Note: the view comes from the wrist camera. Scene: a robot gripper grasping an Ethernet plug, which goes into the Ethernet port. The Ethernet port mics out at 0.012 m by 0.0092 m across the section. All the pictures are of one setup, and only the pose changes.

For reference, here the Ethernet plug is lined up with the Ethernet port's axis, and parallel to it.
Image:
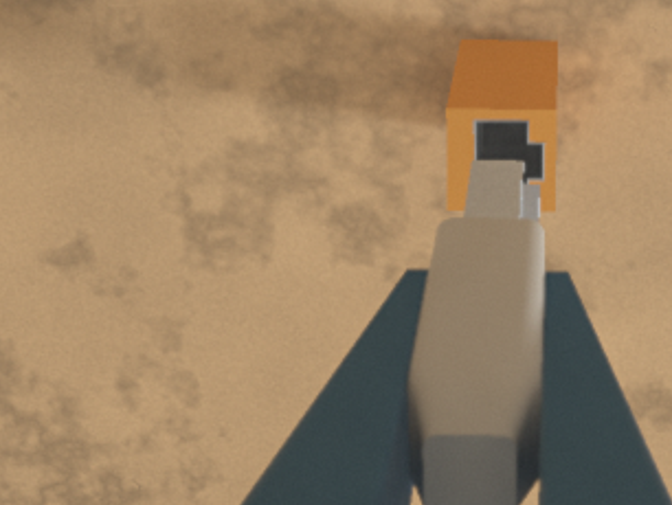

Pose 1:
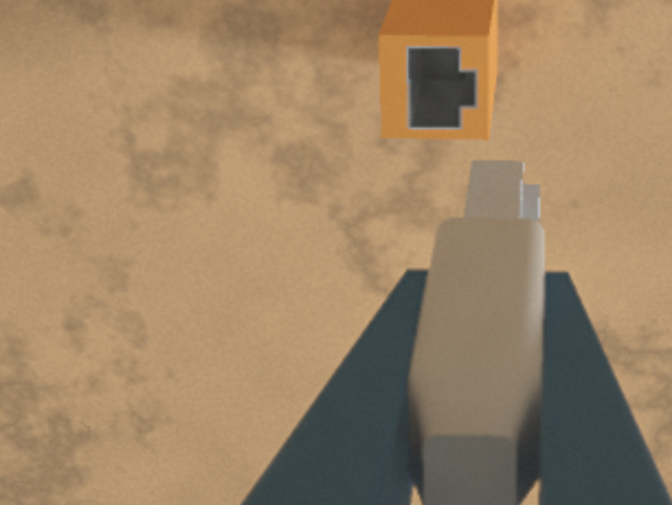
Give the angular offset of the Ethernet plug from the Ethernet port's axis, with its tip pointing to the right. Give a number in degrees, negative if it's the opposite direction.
0.0

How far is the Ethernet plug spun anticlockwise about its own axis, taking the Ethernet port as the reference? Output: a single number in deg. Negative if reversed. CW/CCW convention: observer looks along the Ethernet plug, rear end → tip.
0.0

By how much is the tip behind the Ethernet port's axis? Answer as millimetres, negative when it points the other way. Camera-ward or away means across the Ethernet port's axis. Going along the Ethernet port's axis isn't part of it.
8

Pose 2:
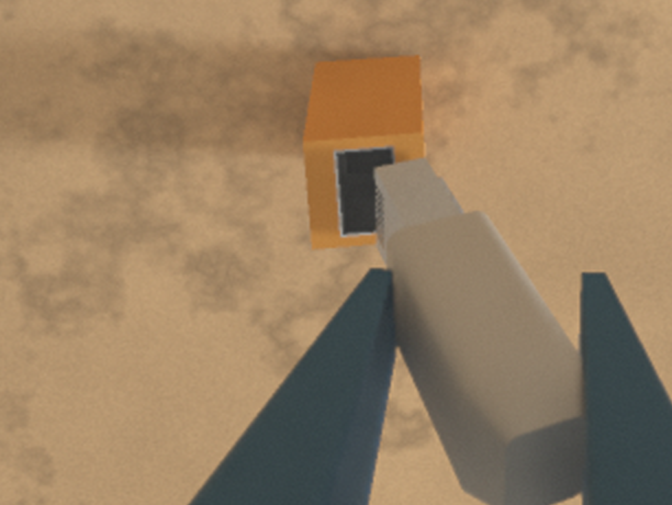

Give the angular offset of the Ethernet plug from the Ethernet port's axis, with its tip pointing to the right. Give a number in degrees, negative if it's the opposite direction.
-16.7

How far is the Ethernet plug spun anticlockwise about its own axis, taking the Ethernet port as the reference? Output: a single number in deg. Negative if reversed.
-1.8

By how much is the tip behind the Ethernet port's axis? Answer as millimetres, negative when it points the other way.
0

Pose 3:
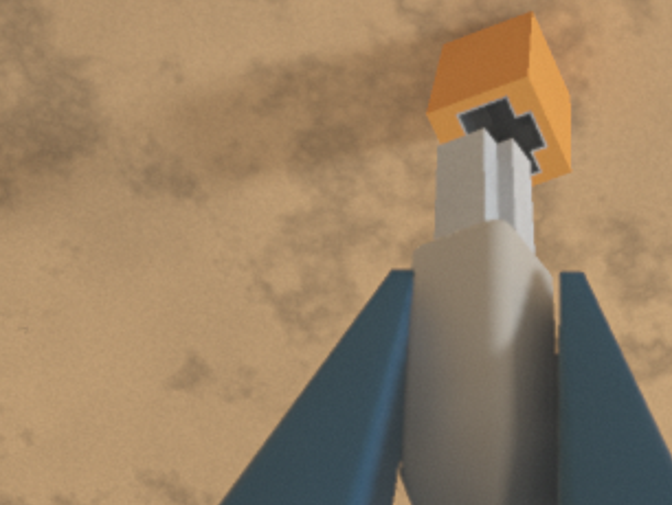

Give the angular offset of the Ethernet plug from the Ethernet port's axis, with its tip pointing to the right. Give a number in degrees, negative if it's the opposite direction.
-5.9

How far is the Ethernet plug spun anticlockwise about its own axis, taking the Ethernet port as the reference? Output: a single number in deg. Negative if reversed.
3.7

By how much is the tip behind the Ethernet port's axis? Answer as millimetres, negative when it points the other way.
-3
